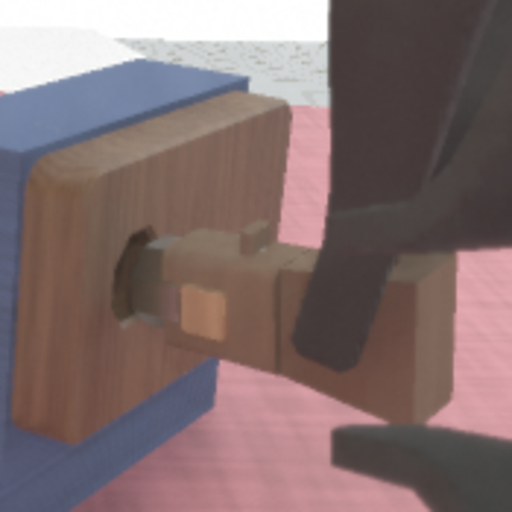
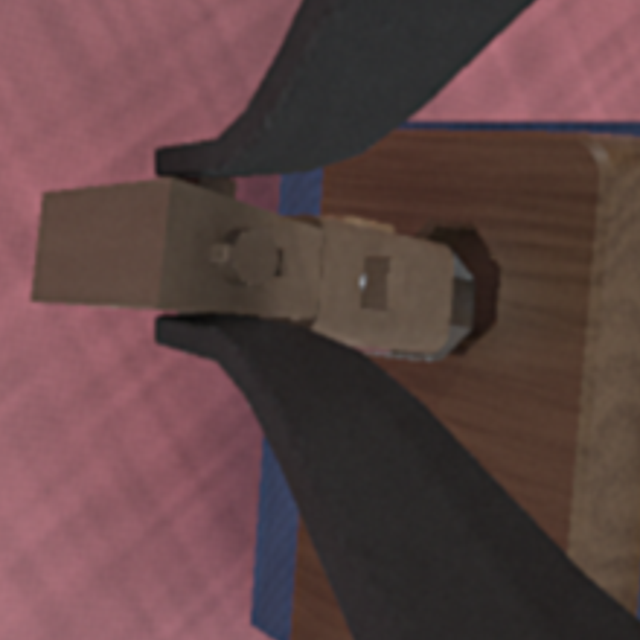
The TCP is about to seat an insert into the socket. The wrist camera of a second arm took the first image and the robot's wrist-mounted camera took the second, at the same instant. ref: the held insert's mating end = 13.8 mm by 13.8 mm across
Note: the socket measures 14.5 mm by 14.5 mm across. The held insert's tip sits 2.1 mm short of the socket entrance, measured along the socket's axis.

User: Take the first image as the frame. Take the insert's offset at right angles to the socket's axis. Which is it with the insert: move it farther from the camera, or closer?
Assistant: Move it closer to the camera, 2.2 mm.
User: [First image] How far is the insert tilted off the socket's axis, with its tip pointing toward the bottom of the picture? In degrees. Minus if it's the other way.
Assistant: 1
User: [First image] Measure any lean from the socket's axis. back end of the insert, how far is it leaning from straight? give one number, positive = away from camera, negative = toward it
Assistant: -9°
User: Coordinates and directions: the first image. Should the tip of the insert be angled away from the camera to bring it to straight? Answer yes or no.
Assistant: no
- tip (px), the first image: (154,279)
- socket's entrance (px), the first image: (136,277)
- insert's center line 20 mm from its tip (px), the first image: (259,303)
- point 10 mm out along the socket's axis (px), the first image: (192,290)
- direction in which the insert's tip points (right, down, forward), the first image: [-0.78, -0.20, 0.60]
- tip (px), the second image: (428,303)
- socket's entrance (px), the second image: (445,286)
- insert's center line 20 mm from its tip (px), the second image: (306,282)
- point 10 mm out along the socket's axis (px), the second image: (381,286)
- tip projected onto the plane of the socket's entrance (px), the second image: (441,303)
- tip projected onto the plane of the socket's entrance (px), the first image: (142,276)
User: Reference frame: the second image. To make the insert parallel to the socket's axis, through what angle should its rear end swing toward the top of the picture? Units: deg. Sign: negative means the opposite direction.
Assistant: -7
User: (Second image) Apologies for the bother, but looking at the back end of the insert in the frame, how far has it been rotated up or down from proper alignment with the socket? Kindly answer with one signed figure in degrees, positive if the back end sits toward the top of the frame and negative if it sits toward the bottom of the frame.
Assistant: +7°
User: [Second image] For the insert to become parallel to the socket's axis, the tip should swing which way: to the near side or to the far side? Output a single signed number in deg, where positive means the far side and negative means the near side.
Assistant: -5
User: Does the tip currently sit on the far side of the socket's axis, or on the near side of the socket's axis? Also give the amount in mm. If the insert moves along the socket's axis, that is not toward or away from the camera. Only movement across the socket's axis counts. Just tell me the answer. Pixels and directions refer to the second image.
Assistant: 0.8 mm to the far side
